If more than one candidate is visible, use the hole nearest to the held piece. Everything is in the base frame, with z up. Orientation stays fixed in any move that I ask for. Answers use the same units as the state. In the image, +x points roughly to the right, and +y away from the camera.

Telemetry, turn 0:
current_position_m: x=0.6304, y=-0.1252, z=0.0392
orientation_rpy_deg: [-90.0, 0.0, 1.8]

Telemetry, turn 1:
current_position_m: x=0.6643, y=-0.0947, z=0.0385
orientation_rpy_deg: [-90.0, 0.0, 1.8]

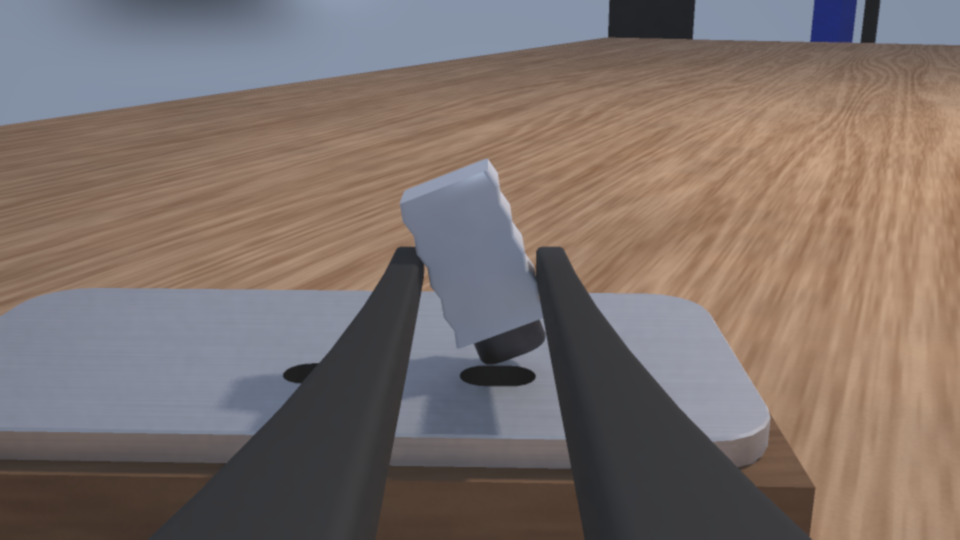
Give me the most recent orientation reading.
[-90.0, 0.0, 1.8]

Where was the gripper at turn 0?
x=0.6304, y=-0.1252, z=0.0392
